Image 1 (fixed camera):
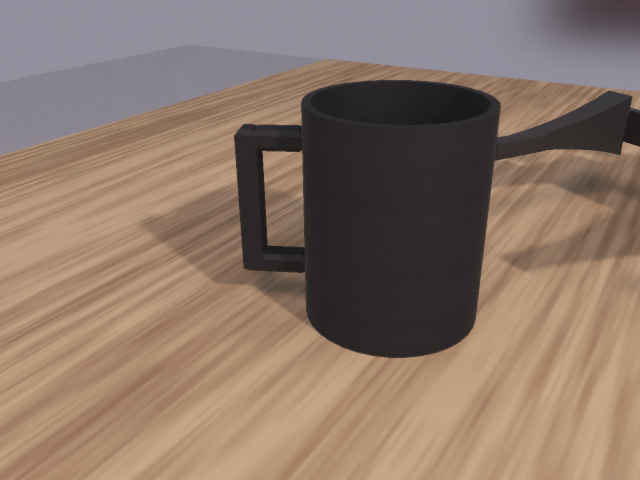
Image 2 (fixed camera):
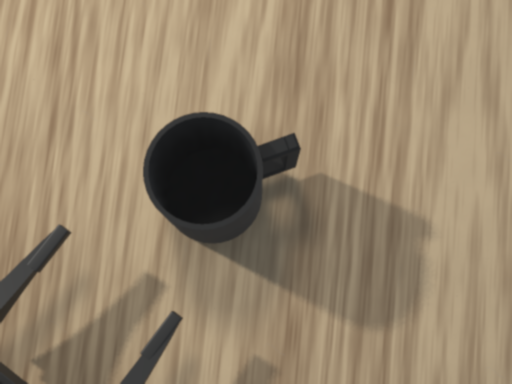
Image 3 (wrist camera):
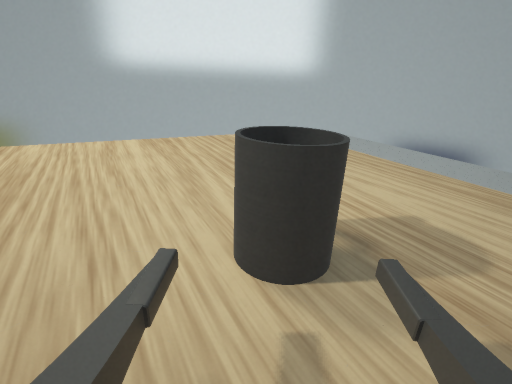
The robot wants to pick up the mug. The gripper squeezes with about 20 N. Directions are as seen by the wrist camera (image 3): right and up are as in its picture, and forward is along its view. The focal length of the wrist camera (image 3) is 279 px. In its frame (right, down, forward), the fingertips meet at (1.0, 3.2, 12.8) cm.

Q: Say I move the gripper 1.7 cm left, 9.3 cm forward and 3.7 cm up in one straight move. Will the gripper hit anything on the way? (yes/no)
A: yes

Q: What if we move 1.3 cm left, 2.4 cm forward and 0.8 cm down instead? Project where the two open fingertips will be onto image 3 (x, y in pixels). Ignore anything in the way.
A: (166, 262) and (333, 271)

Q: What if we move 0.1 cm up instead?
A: (178, 255) and (376, 265)

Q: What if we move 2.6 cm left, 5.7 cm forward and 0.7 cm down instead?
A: (163, 248) and (300, 254)
